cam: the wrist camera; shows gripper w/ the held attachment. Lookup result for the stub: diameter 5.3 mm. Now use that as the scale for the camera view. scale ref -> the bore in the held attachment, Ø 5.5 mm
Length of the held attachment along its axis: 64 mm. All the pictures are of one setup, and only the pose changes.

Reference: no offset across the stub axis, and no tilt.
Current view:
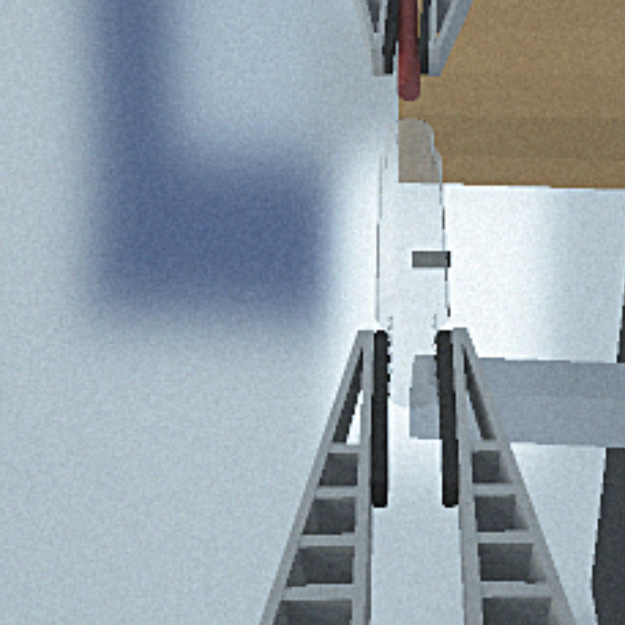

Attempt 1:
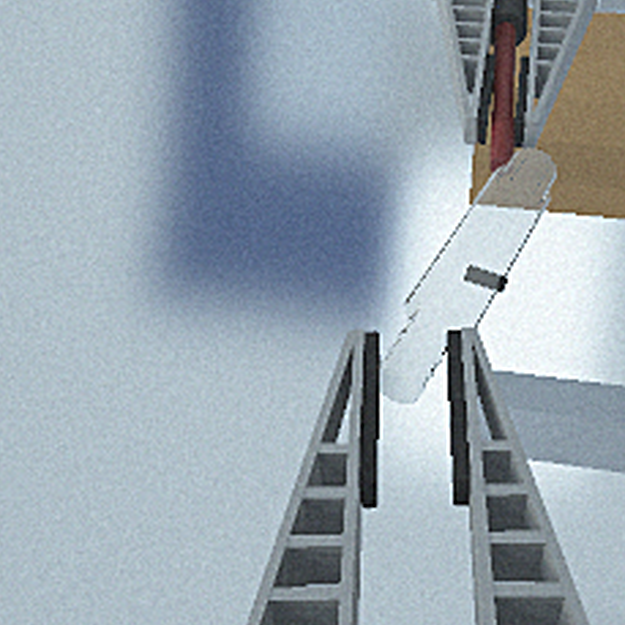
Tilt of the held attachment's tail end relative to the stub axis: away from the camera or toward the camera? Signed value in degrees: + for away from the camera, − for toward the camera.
-6
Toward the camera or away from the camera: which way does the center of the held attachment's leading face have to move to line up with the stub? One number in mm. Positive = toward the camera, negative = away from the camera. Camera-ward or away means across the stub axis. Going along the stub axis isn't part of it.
-2
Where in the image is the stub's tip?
(502, 166)
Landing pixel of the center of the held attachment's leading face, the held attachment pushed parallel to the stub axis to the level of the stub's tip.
(534, 158)
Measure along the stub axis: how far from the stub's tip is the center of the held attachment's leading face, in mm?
3 mm
